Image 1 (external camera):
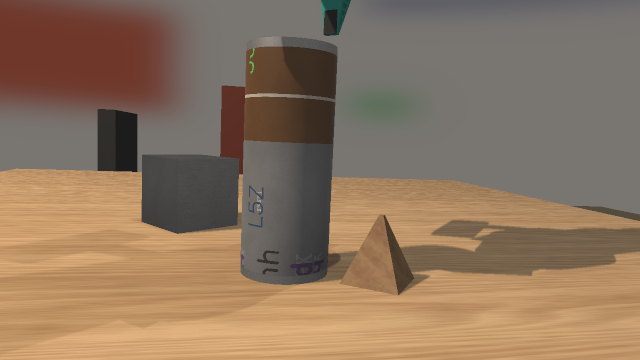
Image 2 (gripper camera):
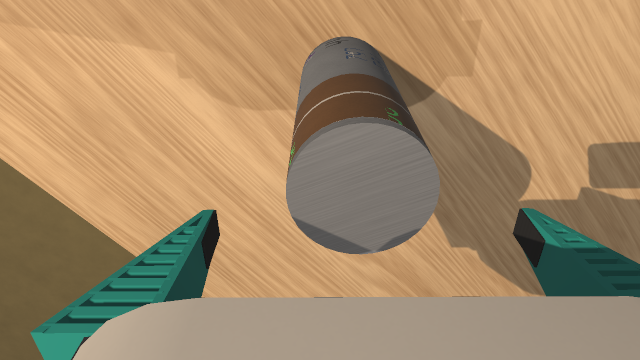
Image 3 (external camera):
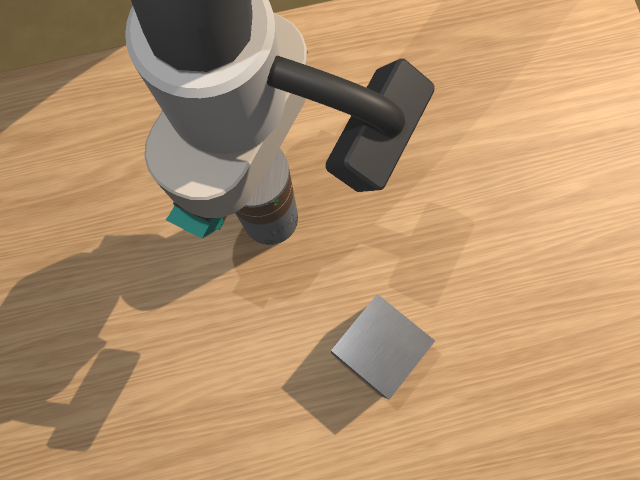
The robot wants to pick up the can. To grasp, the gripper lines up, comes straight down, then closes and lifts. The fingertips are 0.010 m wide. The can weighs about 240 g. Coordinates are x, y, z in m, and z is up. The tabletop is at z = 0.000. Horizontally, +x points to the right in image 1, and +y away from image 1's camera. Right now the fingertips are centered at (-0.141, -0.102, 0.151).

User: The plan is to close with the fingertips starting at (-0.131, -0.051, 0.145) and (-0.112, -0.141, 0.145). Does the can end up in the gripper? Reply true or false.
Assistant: false
